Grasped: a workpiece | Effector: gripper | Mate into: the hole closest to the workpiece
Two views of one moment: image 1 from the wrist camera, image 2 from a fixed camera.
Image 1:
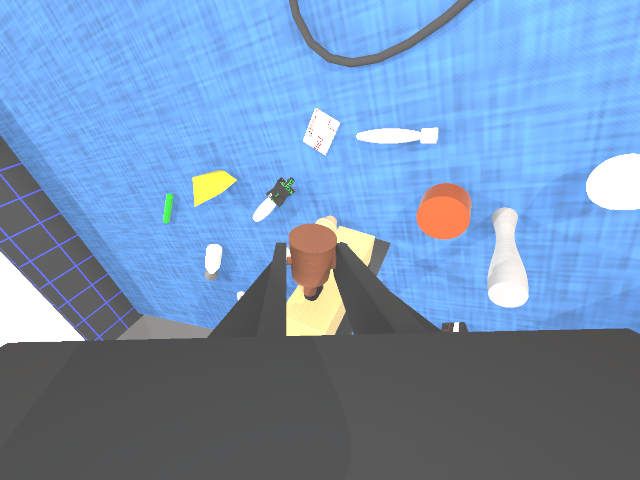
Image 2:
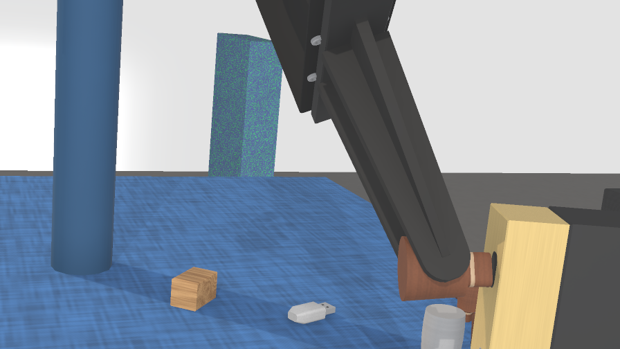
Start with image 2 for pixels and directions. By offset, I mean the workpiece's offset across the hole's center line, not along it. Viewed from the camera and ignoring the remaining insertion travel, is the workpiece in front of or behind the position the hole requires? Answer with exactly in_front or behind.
in_front
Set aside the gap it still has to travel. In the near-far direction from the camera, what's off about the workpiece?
It's too near the camera.
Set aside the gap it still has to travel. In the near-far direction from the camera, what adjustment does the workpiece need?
Move it farther from the camera.
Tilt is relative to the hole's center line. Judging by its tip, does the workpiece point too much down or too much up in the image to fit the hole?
up
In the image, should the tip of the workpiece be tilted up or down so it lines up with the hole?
down
